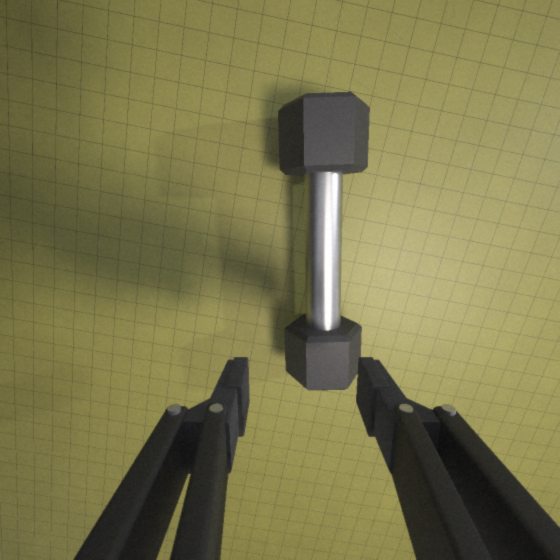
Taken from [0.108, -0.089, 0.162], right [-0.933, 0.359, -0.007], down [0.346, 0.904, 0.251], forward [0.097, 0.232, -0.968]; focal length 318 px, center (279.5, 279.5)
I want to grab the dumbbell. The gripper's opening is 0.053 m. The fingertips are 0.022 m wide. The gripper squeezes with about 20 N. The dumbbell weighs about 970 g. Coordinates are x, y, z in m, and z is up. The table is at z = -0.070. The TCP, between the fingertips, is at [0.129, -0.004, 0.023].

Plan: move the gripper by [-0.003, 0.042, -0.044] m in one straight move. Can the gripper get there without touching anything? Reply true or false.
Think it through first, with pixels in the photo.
Path of the gripper's tip: [302, 379] to [324, 393]
Height above the table: 0.093 m to 0.048 m
Nothing is in the way.
Answer: true

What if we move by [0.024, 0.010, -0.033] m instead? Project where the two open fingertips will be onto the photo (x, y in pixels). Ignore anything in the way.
[225, 375] and [312, 375]

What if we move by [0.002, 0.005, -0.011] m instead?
[251, 376] and [351, 376]

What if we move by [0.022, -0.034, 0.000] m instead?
[180, 334] and [291, 334]

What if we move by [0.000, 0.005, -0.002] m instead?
[253, 386] and [359, 386]

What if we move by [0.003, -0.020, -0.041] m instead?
[238, 315] and [326, 315]

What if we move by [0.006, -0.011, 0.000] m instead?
[230, 364] and [339, 364]

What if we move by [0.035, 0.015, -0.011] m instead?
[202, 412] and [299, 412]

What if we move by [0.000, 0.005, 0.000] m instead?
[253, 388] and [360, 388]
